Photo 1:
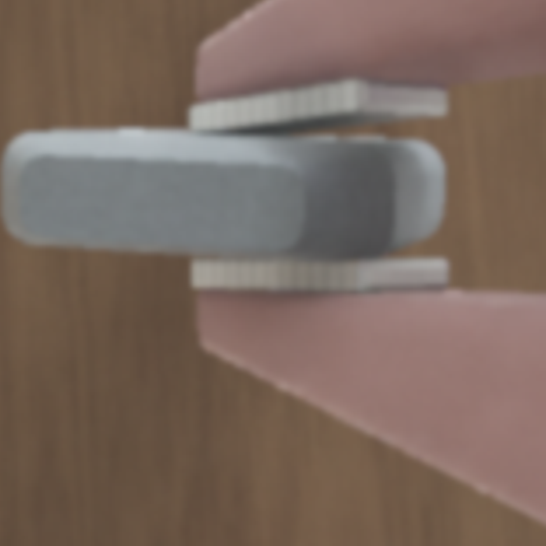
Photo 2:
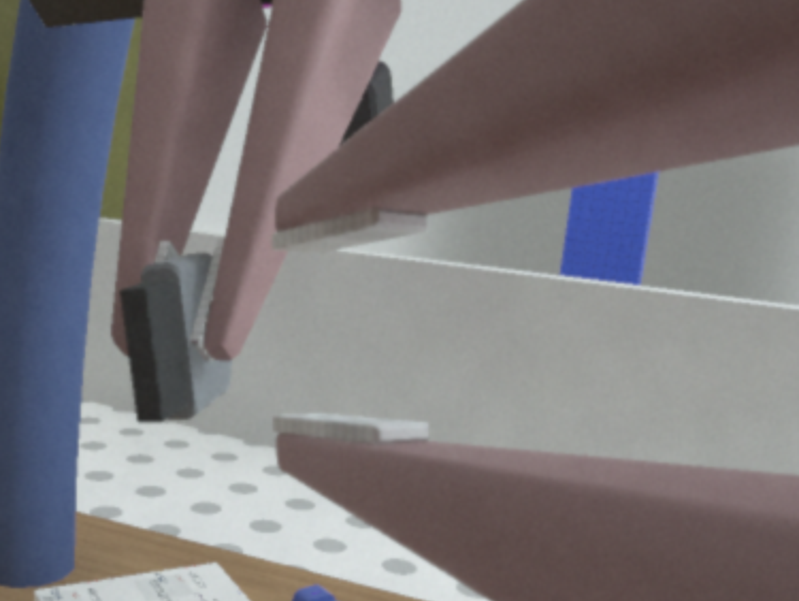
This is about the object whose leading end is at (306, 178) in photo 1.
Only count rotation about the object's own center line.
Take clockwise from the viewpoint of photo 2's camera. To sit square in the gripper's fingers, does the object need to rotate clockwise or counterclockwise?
clockwise
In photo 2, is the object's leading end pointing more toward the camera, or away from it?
toward
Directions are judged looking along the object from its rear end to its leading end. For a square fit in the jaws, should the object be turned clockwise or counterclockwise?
counterclockwise
